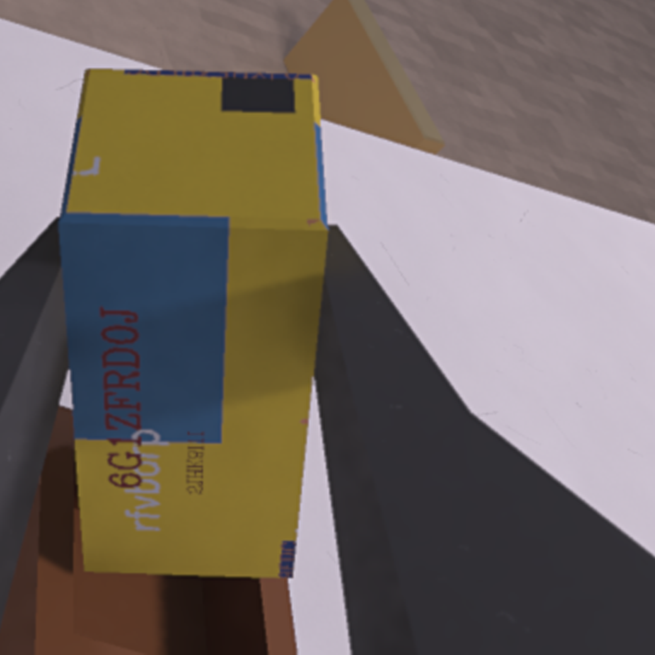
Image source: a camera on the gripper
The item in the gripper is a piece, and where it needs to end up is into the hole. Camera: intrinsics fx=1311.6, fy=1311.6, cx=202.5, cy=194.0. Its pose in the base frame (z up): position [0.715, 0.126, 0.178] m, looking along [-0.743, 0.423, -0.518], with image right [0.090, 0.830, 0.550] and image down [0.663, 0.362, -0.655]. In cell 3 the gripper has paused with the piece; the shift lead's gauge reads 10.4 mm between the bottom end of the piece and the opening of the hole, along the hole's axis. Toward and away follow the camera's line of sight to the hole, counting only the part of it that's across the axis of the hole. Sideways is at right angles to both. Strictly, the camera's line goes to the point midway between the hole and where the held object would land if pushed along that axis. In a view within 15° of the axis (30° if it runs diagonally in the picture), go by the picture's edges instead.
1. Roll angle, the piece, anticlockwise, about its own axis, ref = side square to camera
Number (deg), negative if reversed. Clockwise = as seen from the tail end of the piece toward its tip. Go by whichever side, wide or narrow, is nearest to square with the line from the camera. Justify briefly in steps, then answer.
Across its tip, its midline runs from (99, 490) to (284, 496)
Square to the camera, that would run from (99, 492) to (284, 494)
So it's rolled about 1° clockwise
Answer: -1
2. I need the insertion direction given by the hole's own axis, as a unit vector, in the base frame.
[0.00, 0.00, -1.00]
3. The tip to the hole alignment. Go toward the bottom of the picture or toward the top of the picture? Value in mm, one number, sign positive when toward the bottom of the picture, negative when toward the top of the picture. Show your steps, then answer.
Tip at (192, 493), hole at (170, 560)
Gap along the axis ≈ 10.4 mm
Pushed straight in, it lands at (156, 529)
Its miss has a component of 32.9 px toward the top of the picture
Scale that way ≈ 6.47 px/mm
Offset = 32.9 / 6.47 = 5.1 mm
Answer: 5.1
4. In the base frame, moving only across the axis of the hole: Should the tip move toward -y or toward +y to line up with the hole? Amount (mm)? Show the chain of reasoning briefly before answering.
Move toward the bottom of the picture ≈ 5.1 mm, along [0.66, 0.75, 0.00]
Move further from the camera ≈ -2.3 mm, along [-0.75, 0.66, 0.00]
y: 5.1 × 0.75 + -2.3 × 0.66 = 2.3 mm
Answer: +y, 2.3 mm
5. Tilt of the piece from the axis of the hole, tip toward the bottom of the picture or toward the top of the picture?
down
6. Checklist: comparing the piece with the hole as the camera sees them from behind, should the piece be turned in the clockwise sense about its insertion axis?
No
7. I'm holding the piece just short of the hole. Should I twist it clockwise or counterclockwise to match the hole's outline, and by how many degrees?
Counterclockwise, 6 degrees.
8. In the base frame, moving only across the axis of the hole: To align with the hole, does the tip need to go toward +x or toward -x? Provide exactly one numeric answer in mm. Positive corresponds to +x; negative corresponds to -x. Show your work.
Move toward the bottom of the picture ≈ 5.1 mm, along [0.66, 0.75, 0.00]
Move further from the camera ≈ -2.3 mm, along [-0.75, 0.66, 0.00]
x: 5.1 × 0.66 + -2.3 × -0.75 = 5.1 mm
Answer: 5.1
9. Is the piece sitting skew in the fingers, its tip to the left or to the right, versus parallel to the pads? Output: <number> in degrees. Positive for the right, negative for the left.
0
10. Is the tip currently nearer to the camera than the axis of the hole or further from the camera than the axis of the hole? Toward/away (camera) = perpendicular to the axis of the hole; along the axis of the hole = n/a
further
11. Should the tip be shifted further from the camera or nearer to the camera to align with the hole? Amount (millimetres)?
nearer, 2.3 mm
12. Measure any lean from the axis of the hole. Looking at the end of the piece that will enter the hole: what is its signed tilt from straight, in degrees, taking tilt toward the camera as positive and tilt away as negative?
-21°
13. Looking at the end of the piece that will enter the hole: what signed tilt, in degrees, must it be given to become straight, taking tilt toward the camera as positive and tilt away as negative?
21°
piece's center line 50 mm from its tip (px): (195, 253)
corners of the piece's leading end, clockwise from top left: (107, 419), (282, 424), (286, 576), (91, 570)
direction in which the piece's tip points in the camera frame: [-0.01, 0.77, 0.64]
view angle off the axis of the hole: 47°
